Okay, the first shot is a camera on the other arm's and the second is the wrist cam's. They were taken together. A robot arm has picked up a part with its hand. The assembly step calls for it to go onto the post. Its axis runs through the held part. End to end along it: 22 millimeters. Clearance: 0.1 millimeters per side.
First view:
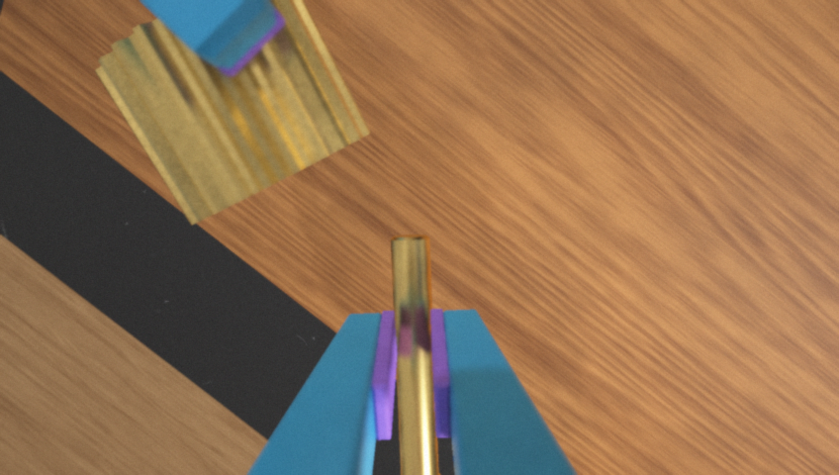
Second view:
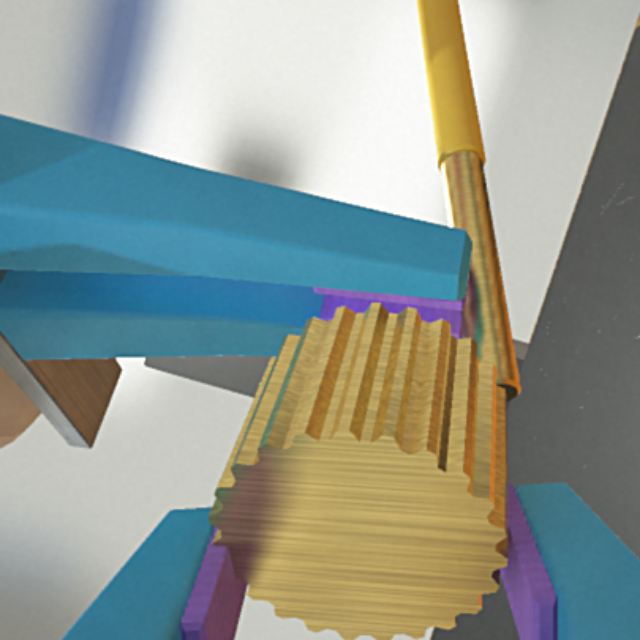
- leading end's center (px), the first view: [283, 177]
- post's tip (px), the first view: [410, 235]
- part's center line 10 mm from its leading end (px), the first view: [248, 115]
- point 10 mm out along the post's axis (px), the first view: [407, 180]
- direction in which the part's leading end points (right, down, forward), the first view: [0.44, 0.87, 0.24]
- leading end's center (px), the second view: [383, 409]
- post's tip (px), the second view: [496, 394]
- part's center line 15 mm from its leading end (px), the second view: [366, 496]
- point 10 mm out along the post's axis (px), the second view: [506, 456]
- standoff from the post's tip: 1.09 cm
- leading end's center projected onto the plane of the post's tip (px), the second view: [378, 333]
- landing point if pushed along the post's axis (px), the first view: [288, 249]
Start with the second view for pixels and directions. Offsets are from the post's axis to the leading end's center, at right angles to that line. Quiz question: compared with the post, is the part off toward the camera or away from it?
Toward it
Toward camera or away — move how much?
19.3 mm away from the camera.
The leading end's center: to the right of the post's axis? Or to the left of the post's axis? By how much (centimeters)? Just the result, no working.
1.49 cm left
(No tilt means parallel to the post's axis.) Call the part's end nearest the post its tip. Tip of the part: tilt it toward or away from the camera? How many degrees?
Toward, 25°
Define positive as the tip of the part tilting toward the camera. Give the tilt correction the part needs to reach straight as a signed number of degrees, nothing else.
25
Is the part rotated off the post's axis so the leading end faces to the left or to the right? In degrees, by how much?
7 deg right
